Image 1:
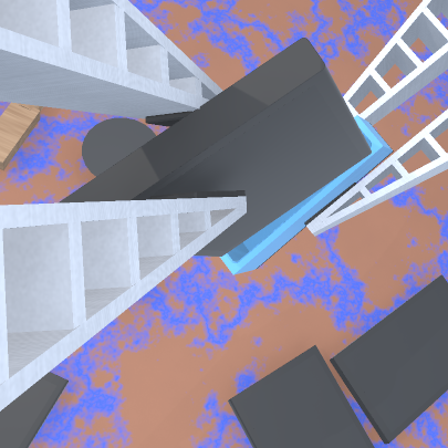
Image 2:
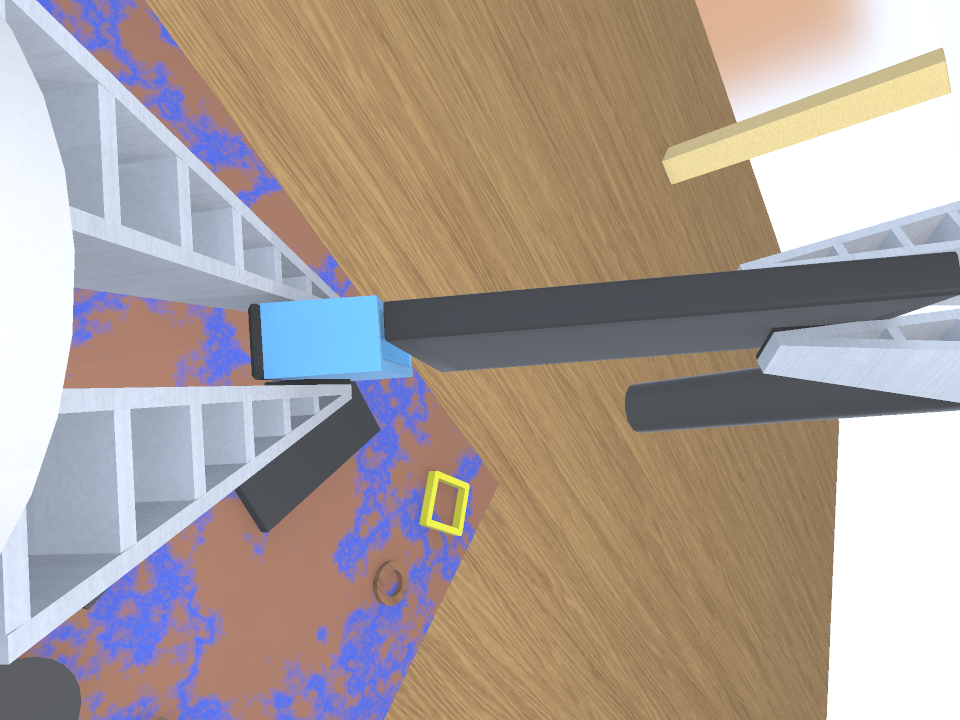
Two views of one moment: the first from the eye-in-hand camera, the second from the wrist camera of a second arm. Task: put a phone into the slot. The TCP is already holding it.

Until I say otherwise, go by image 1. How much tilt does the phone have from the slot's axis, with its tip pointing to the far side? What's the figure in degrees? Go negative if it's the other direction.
+6

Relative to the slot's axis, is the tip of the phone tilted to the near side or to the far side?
far side

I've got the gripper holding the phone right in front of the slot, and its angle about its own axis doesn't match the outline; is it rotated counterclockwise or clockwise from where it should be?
It's rotated 5° clockwise from where it should be.

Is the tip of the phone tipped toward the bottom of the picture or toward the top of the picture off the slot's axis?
down

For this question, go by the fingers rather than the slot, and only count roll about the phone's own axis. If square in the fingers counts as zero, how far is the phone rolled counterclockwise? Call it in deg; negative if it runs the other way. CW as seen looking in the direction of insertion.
+30
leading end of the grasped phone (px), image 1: (290, 195)
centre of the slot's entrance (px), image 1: (294, 195)
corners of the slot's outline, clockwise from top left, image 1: (219, 244), (356, 126), (372, 145), (234, 263)
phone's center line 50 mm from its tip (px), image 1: (255, 178)
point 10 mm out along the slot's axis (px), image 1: (286, 194)
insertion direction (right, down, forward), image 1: [0.17, 0.10, 0.98]
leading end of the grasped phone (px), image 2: (417, 343)
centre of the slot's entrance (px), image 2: (398, 345)
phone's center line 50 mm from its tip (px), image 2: (615, 327)
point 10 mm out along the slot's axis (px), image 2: (437, 342)
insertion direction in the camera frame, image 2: [-1.00, 0.07, -0.02]
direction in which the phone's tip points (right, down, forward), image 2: [-0.99, 0.08, 0.11]
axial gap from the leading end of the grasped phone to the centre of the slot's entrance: 4.9 mm
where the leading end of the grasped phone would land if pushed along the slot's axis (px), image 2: (398, 345)
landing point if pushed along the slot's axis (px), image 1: (294, 195)
